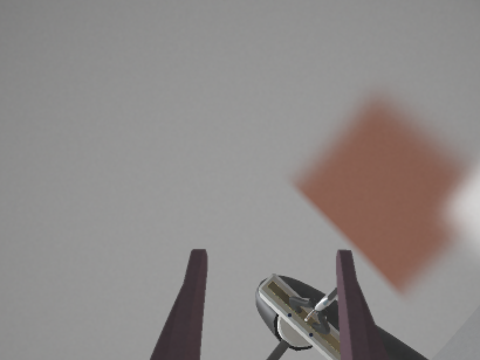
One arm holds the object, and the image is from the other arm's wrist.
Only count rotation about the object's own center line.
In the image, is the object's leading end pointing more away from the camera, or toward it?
Toward
